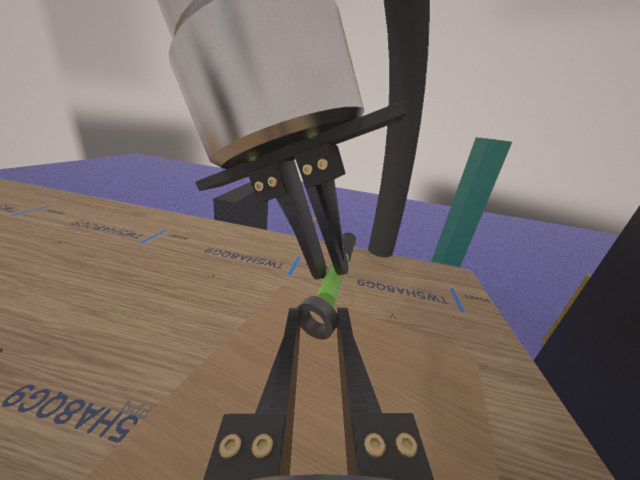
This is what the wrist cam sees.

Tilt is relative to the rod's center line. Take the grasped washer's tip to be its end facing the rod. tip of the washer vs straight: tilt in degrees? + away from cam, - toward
-6°

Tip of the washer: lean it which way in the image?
Left

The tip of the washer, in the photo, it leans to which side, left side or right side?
right

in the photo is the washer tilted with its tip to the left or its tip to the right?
right
